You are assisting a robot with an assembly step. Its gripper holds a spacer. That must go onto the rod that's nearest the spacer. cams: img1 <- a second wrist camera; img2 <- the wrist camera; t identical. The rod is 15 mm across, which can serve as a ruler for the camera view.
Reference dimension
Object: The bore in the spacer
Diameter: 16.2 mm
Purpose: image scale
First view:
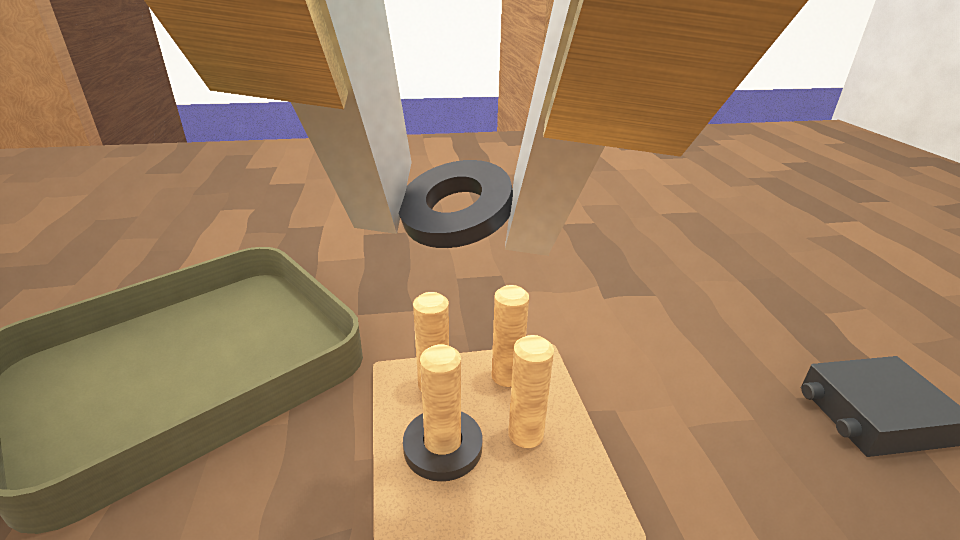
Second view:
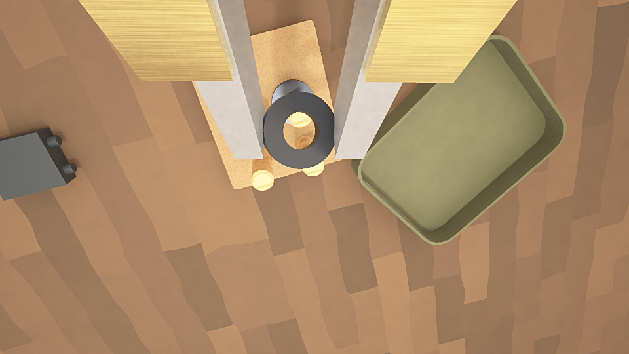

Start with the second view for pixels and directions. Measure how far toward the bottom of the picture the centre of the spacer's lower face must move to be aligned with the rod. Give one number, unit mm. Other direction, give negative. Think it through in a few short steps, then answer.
Leading end at [297, 130], rod at [300, 116]
Gap along the axis ≈ 61.9 mm
Pushed straight on, it lands at [287, 103]
Its miss has a component of 13.6 px toward the top of the picture
Scale that way ≈ 1.62 px/mm
Offset = 13.6 / 1.62 = 8.4 mm
Final answer: +8.4
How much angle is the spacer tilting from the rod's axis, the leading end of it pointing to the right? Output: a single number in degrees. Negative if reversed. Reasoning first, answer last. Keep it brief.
Leading end at [297, 130]
10 mm back along its center line: [304, 131]
If it were straight, that would be at [300, 137]
The difference has a component of 4.7 px to the right
At about 2.41 px/mm, that's 4.7 / 2.41 = 2.0 mm
Its tail end leans asin(2.0 / 10) = 12° that way, so its leading end points to the left
Final answer: -12
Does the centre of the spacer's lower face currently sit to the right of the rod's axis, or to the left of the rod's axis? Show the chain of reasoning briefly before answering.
Leading end at [297, 130], rod at [300, 116]
Gap along the axis ≈ 61.9 mm
Pushed straight on, it lands at [287, 103]
Its miss has a component of 12.4 px to the left
Scale that way ≈ 1.62 px/mm
Offset = 12.4 / 1.62 = 7.7 mm
Final answer: Left
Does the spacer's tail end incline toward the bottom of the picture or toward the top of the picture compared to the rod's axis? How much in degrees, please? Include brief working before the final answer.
Leading end at [297, 130]
10 mm back along its center line: [304, 131]
If it were straight, that would be at [300, 137]
The difference has a component of 5.7 px toward the top of the picture
At about 2.34 px/mm, that's 5.7 / 2.34 = 2.4 mm
Its tail end leans asin(2.4 / 10) = 14° that way, so its leading end points toward the bottom of the picture
Final answer: Up, 14°
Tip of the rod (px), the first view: [440, 354]
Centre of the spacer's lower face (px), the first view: [458, 209]
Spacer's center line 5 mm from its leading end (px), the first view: [454, 195]
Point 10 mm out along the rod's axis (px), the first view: [439, 332]
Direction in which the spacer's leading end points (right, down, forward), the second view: [-0.31, -0.13, 0.94]
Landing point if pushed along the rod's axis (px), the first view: [458, 371]
